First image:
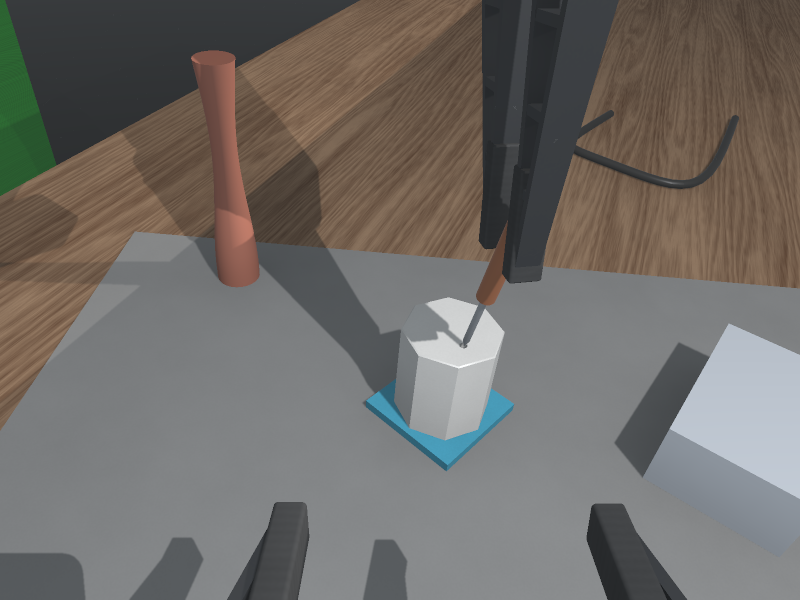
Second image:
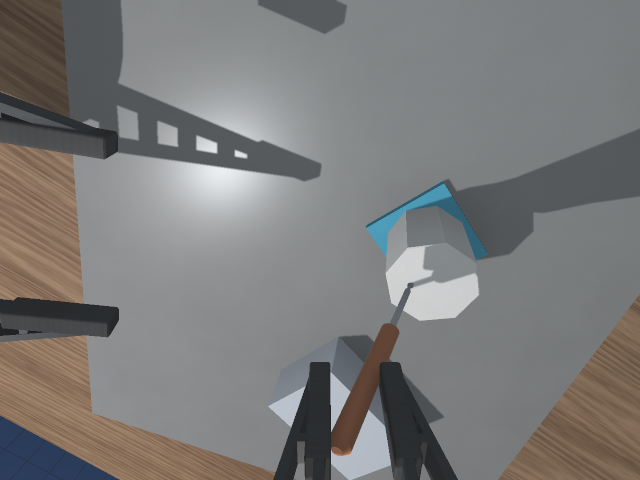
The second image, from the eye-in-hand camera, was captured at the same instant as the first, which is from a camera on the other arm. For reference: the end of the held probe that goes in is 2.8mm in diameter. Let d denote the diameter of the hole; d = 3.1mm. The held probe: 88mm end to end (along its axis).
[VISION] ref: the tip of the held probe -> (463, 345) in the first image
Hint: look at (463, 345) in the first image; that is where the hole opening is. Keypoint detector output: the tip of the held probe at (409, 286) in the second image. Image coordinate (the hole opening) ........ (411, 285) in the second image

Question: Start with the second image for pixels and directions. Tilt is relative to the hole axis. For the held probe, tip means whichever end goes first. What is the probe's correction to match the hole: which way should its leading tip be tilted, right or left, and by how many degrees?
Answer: Left, 15 degrees

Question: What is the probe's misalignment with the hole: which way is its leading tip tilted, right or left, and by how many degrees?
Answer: Right, 15 degrees

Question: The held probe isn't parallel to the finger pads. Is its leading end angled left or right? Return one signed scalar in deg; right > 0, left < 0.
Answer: 24

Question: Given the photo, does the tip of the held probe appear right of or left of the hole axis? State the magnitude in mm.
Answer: 0.6 mm left
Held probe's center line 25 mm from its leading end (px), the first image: (480, 310)
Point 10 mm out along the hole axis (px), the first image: (466, 326)
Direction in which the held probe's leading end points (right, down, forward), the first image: [-0.16, 0.58, 0.80]
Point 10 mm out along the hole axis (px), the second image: (411, 297)
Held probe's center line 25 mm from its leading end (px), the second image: (395, 318)
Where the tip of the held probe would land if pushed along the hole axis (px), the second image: (409, 285)
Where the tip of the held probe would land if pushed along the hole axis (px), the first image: (463, 345)

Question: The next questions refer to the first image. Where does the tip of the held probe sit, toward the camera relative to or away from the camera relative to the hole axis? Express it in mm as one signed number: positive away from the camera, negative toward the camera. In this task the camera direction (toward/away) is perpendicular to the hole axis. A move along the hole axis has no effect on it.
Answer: -0.5

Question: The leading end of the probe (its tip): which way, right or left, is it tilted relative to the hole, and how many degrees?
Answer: Left, 8°
